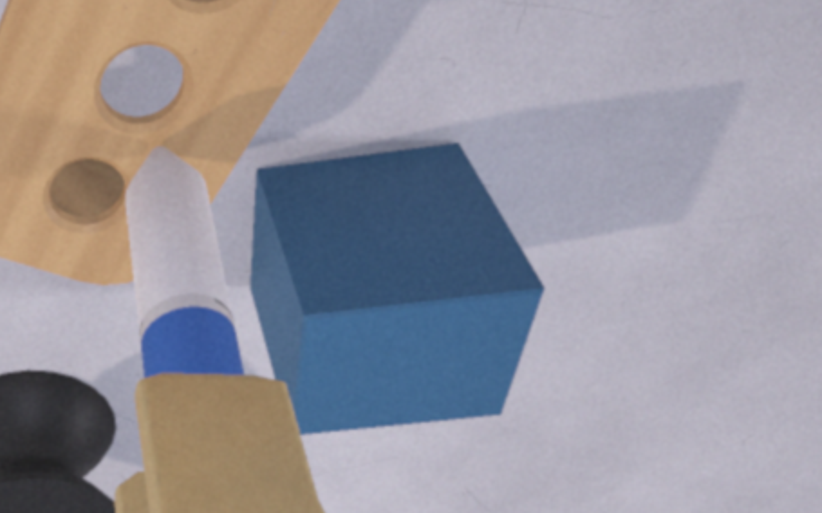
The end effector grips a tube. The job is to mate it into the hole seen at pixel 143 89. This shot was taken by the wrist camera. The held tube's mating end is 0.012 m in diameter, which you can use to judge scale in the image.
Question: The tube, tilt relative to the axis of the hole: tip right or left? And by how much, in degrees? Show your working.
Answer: Tip at [159, 154]
30 mm back along its center line: [178, 281]
If it were straight, that would be at [184, 276]
The difference has a component of 6.6 px left
At about 7.52 px/mm, that's 6.6 / 7.52 = 0.9 mm
Its back end leans asin(0.9 / 30) = 2° that way, so its tip points right
=> 2° right
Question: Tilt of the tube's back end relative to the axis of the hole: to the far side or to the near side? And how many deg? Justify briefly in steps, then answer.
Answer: Tip at [159, 154]
30 mm back along its center line: [178, 281]
If it were straight, that would be at [184, 276]
The difference has a component of 3.6 px to the far side
At about 5.67 px/mm, that's 3.6 / 5.67 = 0.6 mm
Its back end leans asin(0.6 / 30) = 1° that way, so its tip points to the near side
=> 1° to the far side
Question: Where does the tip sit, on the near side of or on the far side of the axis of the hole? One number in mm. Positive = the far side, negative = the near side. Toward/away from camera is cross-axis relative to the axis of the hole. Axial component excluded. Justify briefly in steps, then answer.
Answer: Tip at [159, 154], hole at [143, 89]
Gap along the axis ≈ 1.7 mm
Pushed straight in, it lands at [158, 148]
Its miss has a component of 60.8 px to the far side
Scale that way ≈ 5.79 px/mm
Offset = 60.8 / 5.79 = 10.5 mm
=> 10.5
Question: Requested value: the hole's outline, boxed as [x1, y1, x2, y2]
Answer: [101, 48, 185, 127]
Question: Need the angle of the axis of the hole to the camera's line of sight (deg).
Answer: 29
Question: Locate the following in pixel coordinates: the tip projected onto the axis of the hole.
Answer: [144, 95]
